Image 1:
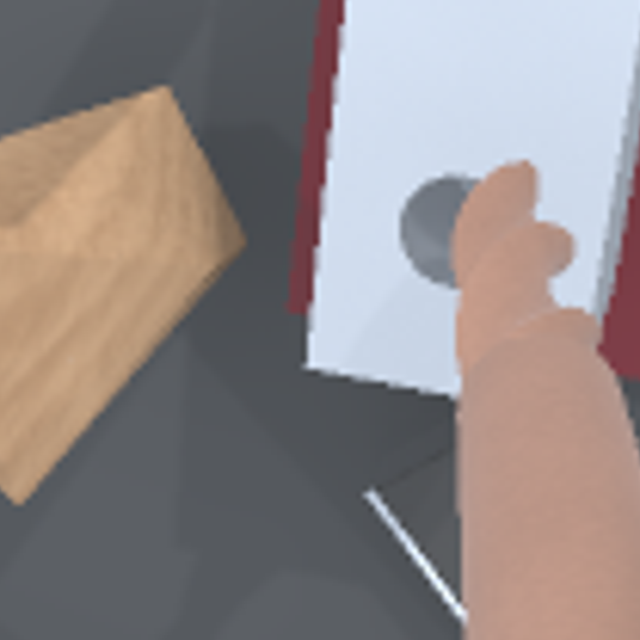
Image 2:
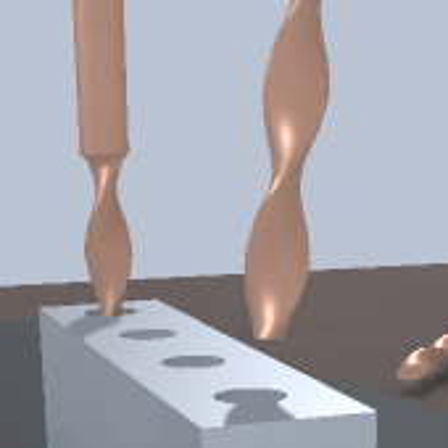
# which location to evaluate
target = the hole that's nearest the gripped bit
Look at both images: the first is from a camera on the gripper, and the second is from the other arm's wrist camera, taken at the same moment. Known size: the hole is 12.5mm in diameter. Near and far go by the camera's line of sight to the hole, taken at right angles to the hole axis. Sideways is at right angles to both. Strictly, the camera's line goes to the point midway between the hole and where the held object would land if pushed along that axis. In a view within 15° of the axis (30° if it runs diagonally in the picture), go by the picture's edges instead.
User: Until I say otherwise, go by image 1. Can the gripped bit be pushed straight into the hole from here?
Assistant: No. Tilt the gripped bit's rear end 7 degrees left and 11 degrees away from the camera, pivoting on its leading end. Shift the gripped bit 3 mm left and 8 mm away from the camera. Then push it straight in.
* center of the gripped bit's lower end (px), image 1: (506, 211)
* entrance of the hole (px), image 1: (458, 232)
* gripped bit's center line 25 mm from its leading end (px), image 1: (517, 273)
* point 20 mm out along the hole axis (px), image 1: (420, 302)
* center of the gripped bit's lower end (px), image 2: (268, 339)
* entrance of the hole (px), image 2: (250, 396)
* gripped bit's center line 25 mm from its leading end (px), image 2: (285, 188)
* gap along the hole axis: 8 mm
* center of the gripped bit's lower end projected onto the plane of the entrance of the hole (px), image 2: (268, 386)
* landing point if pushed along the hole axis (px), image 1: (519, 187)
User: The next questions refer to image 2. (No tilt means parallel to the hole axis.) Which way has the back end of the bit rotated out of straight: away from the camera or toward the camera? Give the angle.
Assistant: Away from the camera, 11°
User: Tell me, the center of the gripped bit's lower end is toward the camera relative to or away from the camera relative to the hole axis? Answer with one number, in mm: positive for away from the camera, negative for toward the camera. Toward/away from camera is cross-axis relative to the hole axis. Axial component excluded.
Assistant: 8
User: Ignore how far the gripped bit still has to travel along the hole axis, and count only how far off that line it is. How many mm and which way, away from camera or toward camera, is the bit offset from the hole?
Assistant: 8 mm away from the camera.
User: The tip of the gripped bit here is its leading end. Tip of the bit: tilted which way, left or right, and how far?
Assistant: 7° to the left
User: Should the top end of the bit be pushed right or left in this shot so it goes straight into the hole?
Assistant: Left.
